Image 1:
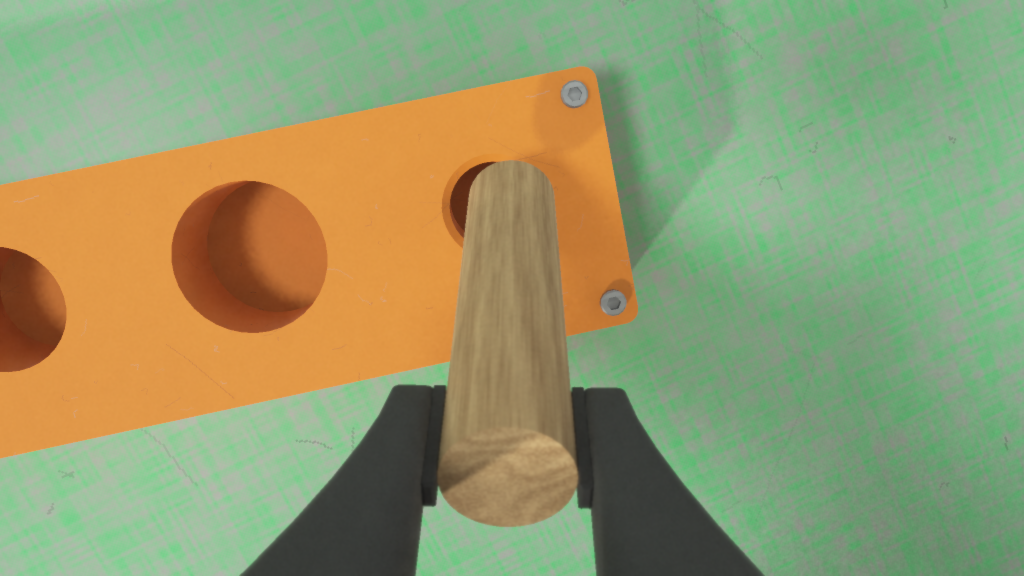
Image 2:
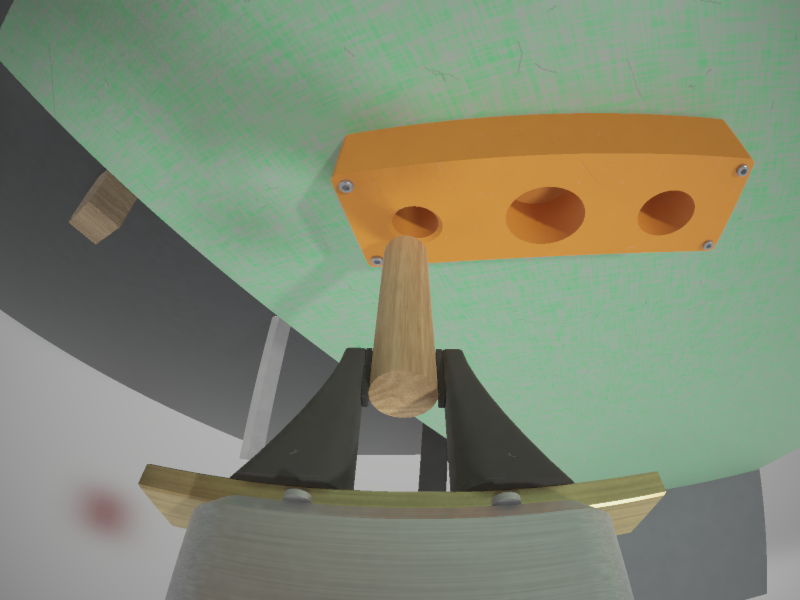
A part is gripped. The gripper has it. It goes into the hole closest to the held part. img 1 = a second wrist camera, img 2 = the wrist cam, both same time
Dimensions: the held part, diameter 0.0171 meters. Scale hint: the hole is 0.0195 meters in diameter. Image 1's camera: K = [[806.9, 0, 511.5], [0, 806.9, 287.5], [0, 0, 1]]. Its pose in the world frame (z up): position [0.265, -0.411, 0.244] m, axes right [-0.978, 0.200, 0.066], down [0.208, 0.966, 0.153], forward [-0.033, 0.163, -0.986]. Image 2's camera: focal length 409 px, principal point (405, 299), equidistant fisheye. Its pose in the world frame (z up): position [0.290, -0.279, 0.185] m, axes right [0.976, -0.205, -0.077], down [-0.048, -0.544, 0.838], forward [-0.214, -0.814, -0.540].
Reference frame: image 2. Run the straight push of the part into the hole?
No. Swing the part's rear end 2 degrees left and 24 degrees farther from the camera, pivoting on its tip. Move the part 2.7 mm right and 2.3 mm closer to the camera. Then slide it straight in.
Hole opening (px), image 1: (494, 206)
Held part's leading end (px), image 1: (511, 199)
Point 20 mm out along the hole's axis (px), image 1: (498, 212)
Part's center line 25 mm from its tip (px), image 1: (510, 264)
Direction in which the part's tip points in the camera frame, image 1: [0.01, -0.54, 0.84]
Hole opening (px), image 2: (415, 225)
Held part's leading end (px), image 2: (405, 255)
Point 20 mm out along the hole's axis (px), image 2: (411, 263)
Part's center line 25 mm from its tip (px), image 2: (405, 288)
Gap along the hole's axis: 14.3 mm
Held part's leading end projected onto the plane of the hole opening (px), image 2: (408, 228)
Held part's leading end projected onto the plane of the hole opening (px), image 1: (507, 196)
